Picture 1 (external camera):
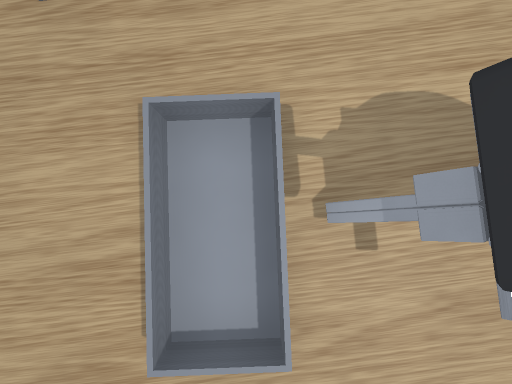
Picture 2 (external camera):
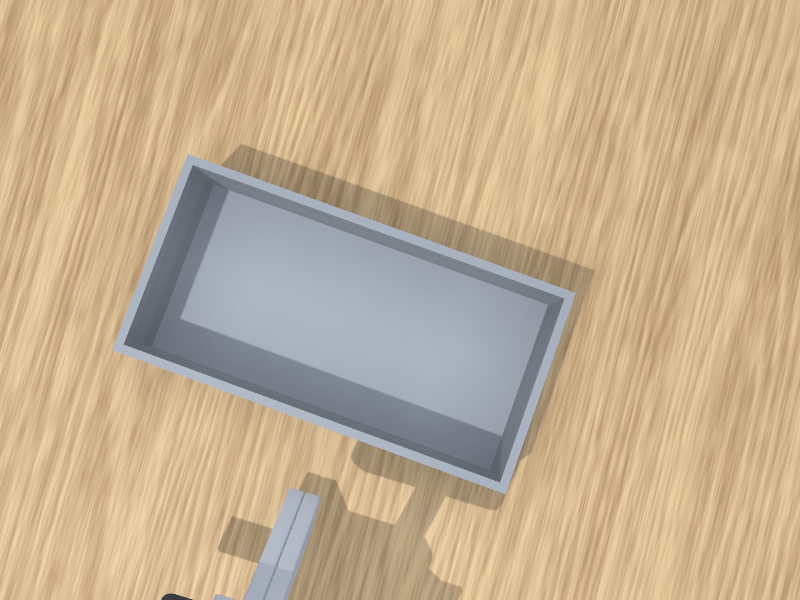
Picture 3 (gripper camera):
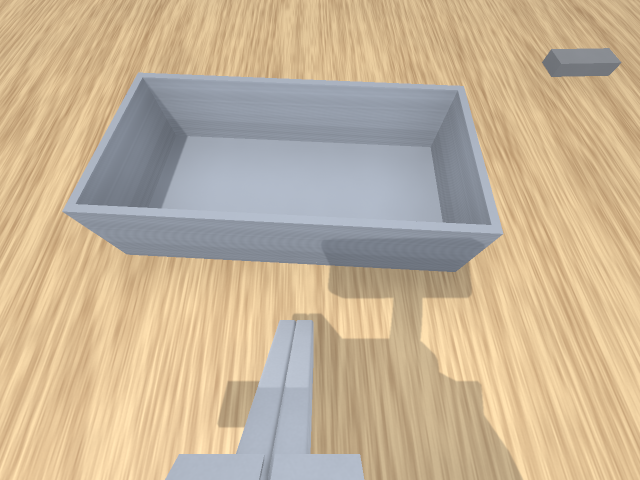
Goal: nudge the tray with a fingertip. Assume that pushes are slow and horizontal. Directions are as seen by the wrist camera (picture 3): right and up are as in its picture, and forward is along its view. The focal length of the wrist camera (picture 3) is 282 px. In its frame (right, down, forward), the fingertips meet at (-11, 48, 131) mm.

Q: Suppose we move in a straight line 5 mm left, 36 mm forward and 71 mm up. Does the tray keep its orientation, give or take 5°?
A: Yes.
